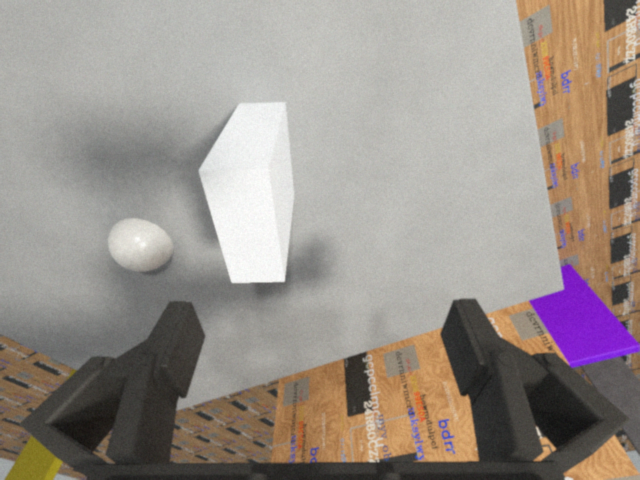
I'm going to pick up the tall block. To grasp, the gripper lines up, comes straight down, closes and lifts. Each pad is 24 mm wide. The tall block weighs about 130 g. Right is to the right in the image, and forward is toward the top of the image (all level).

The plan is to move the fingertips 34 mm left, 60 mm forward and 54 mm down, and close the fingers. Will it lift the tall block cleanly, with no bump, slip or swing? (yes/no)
yes

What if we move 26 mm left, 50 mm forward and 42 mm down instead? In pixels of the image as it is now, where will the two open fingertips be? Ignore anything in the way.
(138, 165) and (384, 162)

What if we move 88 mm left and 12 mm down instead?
(11, 298) and (242, 296)
